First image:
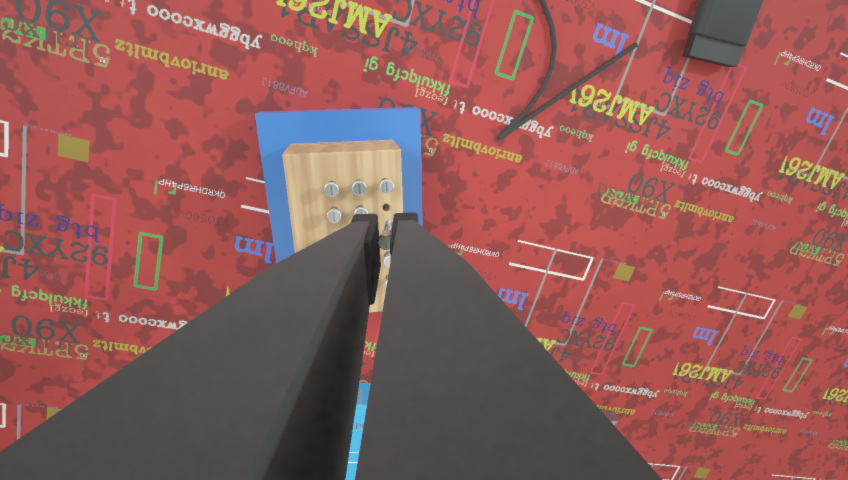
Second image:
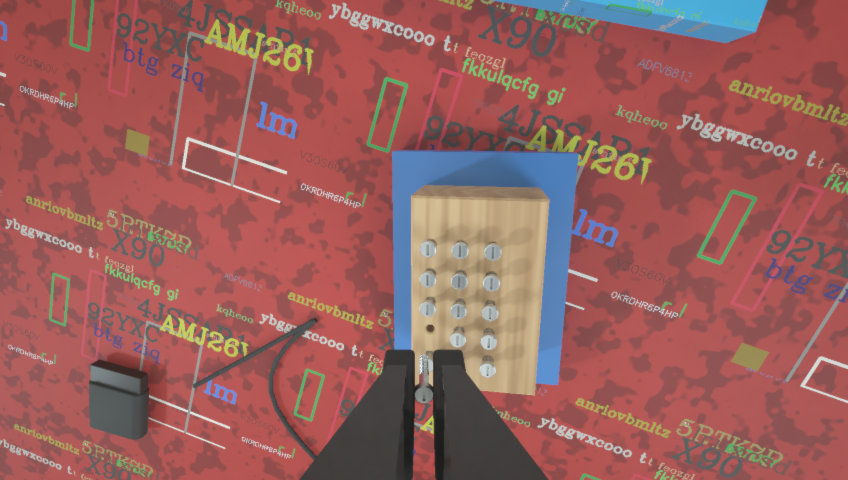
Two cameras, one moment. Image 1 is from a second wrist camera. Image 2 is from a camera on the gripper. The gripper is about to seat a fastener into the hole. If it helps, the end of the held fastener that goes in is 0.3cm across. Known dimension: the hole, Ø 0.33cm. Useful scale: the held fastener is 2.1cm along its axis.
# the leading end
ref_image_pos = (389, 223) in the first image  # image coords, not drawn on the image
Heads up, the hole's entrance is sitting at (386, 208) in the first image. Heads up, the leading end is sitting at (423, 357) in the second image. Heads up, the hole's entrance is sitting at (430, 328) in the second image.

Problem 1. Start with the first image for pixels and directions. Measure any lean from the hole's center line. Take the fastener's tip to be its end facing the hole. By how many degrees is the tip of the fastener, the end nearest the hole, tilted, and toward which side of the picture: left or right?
9° to the right
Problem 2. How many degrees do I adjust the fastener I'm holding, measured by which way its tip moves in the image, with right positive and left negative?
-9°
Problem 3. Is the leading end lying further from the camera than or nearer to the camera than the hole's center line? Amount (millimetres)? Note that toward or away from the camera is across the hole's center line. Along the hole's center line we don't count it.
nearer, 0.4 mm
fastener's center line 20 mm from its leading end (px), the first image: (386, 241)
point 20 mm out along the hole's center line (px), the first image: (391, 222)
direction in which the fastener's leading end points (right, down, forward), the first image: [-0.03, -0.35, 0.94]
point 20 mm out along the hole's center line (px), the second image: (421, 355)
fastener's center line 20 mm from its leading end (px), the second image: (423, 393)
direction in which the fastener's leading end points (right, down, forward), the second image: [0.00, -0.24, 0.97]
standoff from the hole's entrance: 21.6 mm
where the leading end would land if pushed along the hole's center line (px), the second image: (432, 329)
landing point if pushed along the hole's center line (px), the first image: (383, 207)
